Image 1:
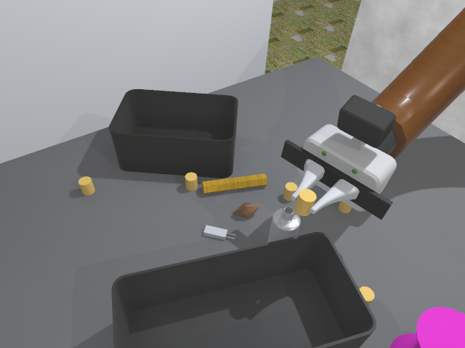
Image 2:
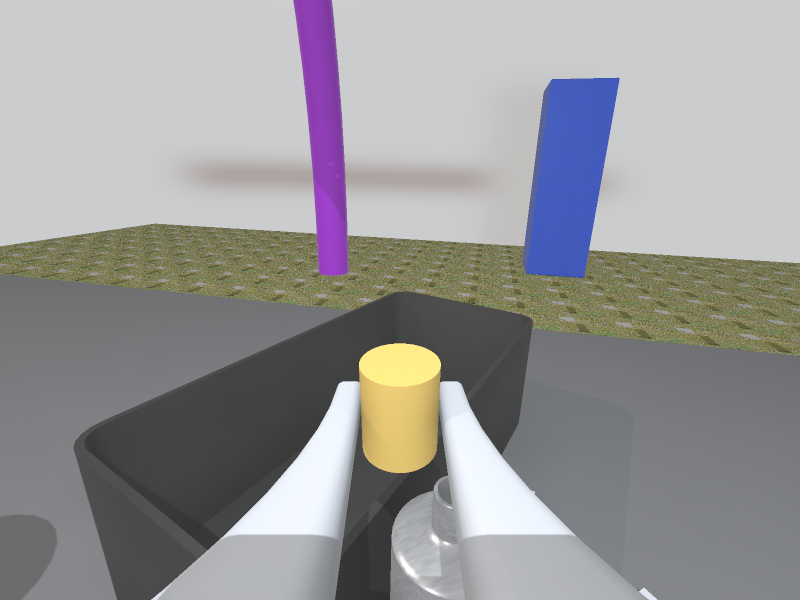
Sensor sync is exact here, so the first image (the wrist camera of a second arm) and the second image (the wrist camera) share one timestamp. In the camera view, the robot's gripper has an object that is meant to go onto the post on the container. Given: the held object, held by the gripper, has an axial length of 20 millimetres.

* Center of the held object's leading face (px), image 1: [302, 209]
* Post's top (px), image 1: [288, 210]
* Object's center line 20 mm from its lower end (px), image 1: [307, 195]
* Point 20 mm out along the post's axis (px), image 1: [292, 197]
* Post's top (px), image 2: [455, 490]
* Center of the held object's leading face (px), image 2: [399, 444]
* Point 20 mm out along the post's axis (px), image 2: [462, 415]
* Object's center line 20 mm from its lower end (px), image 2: [399, 364]
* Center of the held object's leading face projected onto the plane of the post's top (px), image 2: [398, 491]
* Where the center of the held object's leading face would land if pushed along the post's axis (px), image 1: [299, 217]

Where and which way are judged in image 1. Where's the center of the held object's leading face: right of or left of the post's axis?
Right

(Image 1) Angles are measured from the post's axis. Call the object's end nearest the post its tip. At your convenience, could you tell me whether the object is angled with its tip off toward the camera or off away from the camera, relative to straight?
Toward

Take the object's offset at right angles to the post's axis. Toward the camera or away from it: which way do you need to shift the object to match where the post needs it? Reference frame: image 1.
Away

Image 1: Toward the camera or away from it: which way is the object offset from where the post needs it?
Toward

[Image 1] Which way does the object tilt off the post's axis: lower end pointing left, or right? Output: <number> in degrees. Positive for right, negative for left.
-3

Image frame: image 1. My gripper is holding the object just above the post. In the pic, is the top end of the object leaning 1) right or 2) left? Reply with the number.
1
